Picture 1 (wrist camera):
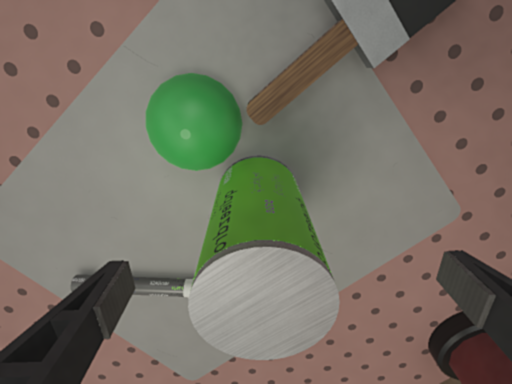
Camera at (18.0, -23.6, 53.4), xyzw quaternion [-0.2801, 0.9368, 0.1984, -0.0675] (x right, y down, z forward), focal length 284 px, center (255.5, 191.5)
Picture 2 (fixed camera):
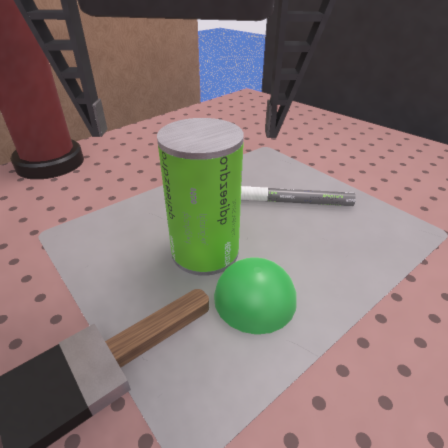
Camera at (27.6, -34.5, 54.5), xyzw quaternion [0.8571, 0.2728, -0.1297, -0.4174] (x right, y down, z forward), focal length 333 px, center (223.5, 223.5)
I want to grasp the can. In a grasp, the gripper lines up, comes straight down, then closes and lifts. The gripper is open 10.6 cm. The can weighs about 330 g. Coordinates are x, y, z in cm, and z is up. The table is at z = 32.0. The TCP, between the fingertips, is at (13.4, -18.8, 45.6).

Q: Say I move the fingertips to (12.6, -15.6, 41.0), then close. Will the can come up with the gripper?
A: Yes

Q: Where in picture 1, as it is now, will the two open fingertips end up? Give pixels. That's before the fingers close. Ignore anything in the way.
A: (155, 262) and (352, 256)

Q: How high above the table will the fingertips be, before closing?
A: 9.0 cm

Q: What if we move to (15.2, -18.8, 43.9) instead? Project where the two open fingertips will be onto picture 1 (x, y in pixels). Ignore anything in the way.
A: (105, 224) and (380, 216)

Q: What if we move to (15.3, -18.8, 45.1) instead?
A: (89, 241) and (394, 232)

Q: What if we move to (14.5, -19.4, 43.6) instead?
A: (133, 218) and (402, 210)

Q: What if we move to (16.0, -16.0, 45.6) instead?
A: (33, 295) and (331, 286)

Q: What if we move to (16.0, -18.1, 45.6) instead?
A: (50, 254) and (369, 245)

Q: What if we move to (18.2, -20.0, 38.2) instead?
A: (110, 125) and (310, 120)

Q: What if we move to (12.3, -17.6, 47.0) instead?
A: (132, 343) and (459, 333)
